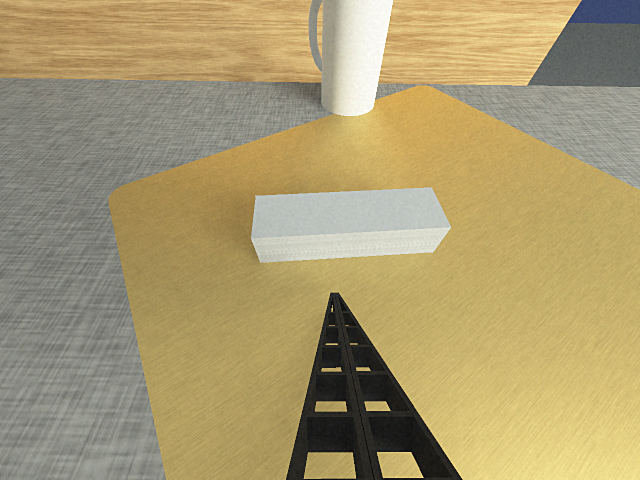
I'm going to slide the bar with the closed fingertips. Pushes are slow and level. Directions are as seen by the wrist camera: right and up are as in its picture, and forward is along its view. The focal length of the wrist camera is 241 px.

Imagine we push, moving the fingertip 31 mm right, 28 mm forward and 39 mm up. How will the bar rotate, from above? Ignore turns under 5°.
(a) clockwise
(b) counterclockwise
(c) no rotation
b

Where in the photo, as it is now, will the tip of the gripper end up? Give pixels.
(375, 233)

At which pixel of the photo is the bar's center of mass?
(346, 224)

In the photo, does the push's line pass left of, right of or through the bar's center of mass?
Right of it

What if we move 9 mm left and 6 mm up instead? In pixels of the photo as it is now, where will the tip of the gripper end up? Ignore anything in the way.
(319, 286)

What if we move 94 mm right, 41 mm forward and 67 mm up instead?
(452, 196)

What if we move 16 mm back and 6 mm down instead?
(336, 315)

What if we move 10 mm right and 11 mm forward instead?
(348, 292)
